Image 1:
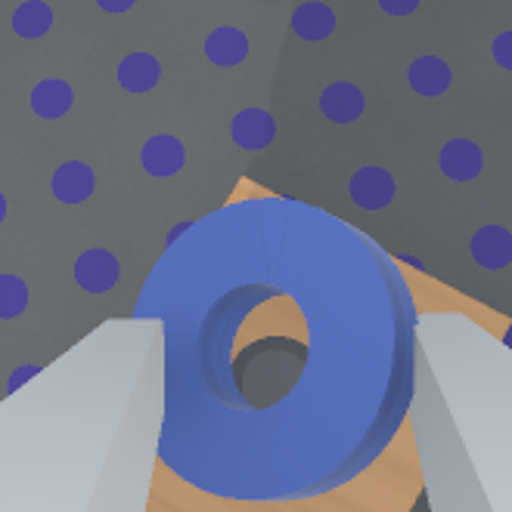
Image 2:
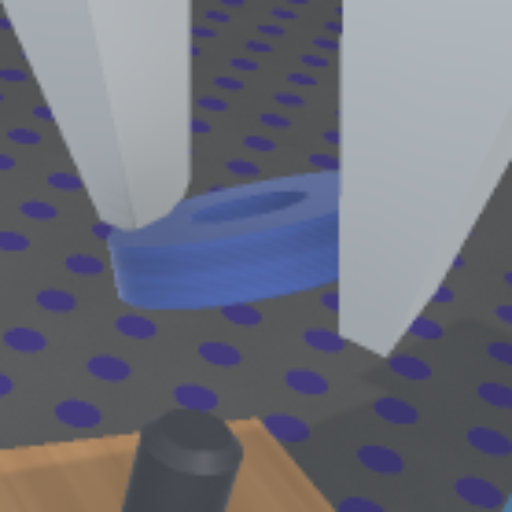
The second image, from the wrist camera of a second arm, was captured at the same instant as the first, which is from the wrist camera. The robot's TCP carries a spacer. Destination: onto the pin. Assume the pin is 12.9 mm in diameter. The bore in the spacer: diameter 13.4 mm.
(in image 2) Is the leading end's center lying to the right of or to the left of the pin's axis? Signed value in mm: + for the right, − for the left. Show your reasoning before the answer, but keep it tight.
Leading end at (257,267), pin at (195,429)
Gap along the axis ≈ 23.2 mm
Pushed straight on, it lands at (209,430)
Its miss has a component of 13.7 px to the right
Scale that way ≈ 8.22 px/mm
Offset = 13.7 / 8.22 = 1.7 mm
Answer: 1.7
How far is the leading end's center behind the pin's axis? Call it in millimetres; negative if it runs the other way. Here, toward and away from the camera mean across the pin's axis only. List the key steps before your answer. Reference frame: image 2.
Leading end at (257,267), pin at (195,429)
Gap along the axis ≈ 23.2 mm
Pushed straight on, it lands at (209,430)
Its miss has a component of 3.1 px away from the viewer
Scale that way ≈ 4.58 px/mm
Offset = 3.1 / 4.58 = 0.7 mm
Answer: 0.7
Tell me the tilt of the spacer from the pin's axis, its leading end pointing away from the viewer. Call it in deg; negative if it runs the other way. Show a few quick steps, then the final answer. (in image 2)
If it were straight, the spacer would be seen about 63° from end-on
It's seen about 78° from end-on
Its tail end leans 78 - 63 = 15° away from the viewer, so its leading end points toward the viewer
Answer: -15
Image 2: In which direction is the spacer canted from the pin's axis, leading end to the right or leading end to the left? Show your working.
Leading end at (257,267)
10 mm back along its center line: (243,180)
If it were straight, that would be at (281,187)
The difference has a component of 39.2 px to the left
At about 9.3 px/mm, that's 39.2 / 9.3 = 4.2 mm
Its tail end leans asin(4.2 / 10) = 25° that way, so its leading end points to the right
Answer: Right
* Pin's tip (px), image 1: (276,383)
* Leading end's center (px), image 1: (284,354)
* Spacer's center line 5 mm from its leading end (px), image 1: (260,349)
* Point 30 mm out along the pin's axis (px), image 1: (271,360)
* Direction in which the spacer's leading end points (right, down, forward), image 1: [0.50, 0.32, 0.80]
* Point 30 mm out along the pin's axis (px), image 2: (258,212)
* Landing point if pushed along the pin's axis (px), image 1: (286,373)
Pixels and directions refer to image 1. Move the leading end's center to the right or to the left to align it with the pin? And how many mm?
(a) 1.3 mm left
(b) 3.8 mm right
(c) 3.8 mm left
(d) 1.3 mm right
a
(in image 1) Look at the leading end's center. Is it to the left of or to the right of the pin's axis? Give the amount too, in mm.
1.3 mm right
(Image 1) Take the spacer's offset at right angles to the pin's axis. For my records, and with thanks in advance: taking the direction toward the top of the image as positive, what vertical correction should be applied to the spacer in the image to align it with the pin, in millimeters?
-1.3 mm
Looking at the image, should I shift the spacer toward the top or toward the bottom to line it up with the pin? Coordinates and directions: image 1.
Shift it toward the bottom of the image.
